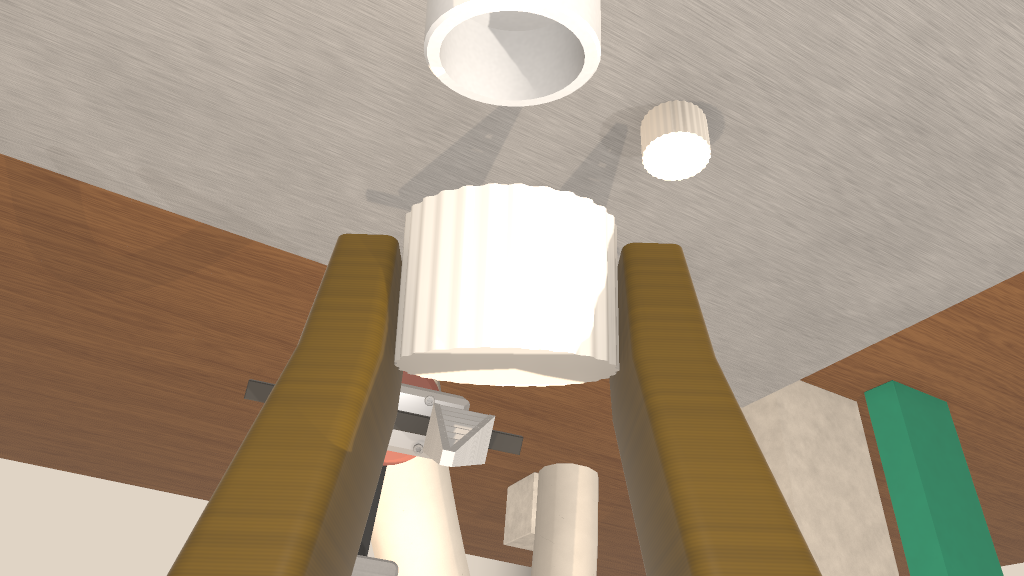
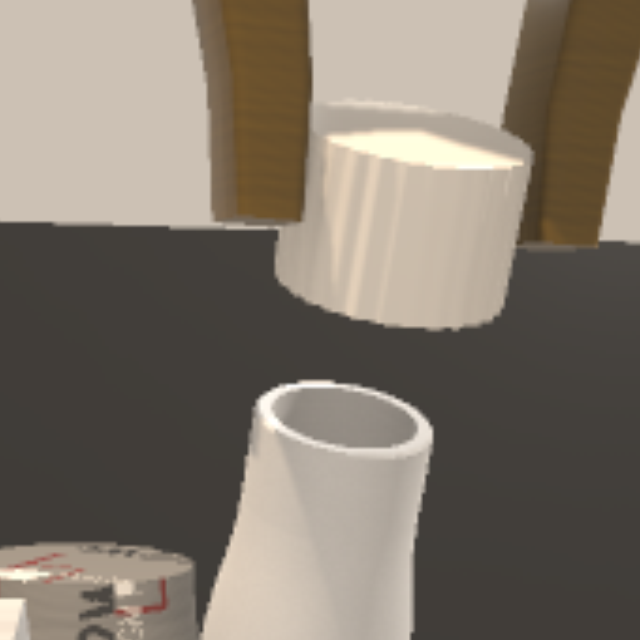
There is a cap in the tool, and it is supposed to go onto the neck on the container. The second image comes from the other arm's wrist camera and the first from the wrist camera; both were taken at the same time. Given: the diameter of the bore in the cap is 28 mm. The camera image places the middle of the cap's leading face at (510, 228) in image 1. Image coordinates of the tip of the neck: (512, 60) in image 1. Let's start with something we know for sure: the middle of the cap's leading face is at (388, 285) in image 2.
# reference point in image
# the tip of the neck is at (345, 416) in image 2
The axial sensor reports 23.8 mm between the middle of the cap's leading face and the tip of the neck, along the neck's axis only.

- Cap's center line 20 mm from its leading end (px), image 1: (506, 358)
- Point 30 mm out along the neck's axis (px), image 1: (506, 247)
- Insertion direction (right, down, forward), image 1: [0.03, -0.96, 0.29]
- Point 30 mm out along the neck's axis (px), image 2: (378, 222)
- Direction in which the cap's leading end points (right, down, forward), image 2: [-0.15, 0.91, 0.39]
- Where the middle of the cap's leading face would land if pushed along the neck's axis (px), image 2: (361, 442)
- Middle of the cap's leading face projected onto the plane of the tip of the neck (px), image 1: (514, 92)
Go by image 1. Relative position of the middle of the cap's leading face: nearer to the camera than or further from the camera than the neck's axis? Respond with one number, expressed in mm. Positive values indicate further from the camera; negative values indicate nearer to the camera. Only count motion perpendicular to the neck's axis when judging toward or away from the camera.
9
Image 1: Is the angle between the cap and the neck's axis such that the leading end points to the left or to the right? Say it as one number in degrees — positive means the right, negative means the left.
0
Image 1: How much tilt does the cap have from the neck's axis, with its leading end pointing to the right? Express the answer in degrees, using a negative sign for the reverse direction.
0
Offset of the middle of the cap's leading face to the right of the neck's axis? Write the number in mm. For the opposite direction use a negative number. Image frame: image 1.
1
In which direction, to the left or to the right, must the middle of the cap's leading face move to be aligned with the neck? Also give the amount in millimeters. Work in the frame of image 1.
Left, 1 mm
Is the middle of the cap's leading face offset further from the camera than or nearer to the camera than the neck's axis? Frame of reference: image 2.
Nearer
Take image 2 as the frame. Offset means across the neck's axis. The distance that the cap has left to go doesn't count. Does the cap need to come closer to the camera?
No.
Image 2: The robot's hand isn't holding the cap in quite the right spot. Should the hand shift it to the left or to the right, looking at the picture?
It should shift it to the left.
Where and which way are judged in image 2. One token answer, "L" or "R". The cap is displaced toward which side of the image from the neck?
R
